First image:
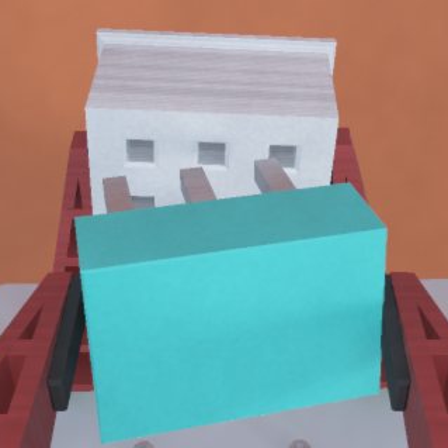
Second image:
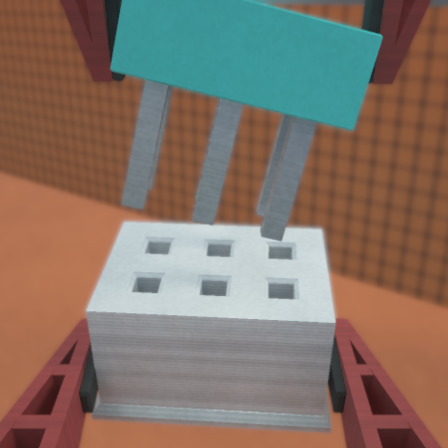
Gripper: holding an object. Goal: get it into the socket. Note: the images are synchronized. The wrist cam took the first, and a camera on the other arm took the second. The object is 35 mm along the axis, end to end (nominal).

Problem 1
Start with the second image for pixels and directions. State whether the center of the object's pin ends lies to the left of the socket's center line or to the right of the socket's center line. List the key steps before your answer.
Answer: Leading end at [203, 209], socket at [216, 265]
Gap along the axis ≈ 10.5 mm
Pushed straight in, it lands at [204, 257]
Its miss has a component of 11.7 px to the left
Scale that way ≈ 5.32 px/mm
Offset = 11.7 / 5.32 = 2.2 mm
Answer: Left
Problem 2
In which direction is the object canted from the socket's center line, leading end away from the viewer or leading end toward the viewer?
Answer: Toward
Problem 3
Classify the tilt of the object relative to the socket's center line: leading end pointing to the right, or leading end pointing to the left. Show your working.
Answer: Leading end at [203, 209]
30 mm back along its center line: [245, 38]
If it were straight, that would be at [200, 38]
The difference has a component of 45.6 px to the right
At about 6.32 px/mm, that's 45.6 / 6.32 = 7.2 mm
Its back end leans asin(7.2 / 30) = 14° that way, so its leading end points to the left
Answer: Left
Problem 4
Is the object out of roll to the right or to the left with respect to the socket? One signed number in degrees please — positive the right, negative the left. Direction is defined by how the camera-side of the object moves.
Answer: 3
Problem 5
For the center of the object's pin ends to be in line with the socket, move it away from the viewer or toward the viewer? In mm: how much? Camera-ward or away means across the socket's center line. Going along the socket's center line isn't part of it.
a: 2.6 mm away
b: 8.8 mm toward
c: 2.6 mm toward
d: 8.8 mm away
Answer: c
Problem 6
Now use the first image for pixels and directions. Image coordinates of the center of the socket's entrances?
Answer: [210, 184]
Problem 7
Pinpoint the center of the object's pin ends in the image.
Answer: [193, 212]
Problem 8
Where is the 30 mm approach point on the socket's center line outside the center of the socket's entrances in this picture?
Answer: [202, 312]
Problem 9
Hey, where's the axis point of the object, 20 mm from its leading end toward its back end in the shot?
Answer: [218, 275]
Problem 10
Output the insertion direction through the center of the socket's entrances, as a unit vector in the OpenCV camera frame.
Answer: [0.00, -0.58, 0.81]
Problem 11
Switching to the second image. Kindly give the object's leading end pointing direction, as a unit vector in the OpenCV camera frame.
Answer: [-0.24, 0.92, 0.32]
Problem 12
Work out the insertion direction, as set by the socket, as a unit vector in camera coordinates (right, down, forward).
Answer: [0.00, 0.85, 0.52]
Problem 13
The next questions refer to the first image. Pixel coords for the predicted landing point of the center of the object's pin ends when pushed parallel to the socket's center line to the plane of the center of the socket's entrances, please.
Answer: [196, 172]
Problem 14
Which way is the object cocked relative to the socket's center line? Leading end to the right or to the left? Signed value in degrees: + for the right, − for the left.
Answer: -12
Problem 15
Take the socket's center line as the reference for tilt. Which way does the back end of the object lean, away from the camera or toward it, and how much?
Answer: Toward the camera, 13 degrees.
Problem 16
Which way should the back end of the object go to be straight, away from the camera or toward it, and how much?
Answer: Away from the camera, 13 degrees.
